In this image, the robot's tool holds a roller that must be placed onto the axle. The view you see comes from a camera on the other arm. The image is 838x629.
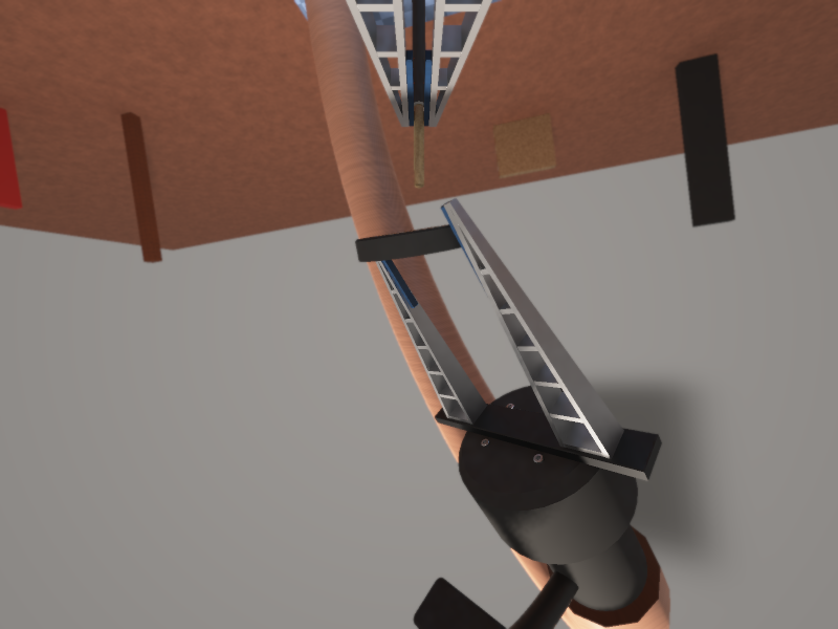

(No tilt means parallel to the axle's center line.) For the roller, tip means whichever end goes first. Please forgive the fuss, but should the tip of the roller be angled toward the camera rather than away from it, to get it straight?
No
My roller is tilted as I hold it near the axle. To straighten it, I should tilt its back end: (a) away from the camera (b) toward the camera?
b
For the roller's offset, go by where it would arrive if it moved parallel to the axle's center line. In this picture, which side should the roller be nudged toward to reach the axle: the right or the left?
It should be nudged toward the right.
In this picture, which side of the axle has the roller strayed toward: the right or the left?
It has strayed toward the left.
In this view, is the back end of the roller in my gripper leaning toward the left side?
No
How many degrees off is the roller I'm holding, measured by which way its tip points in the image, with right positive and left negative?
-8.7°
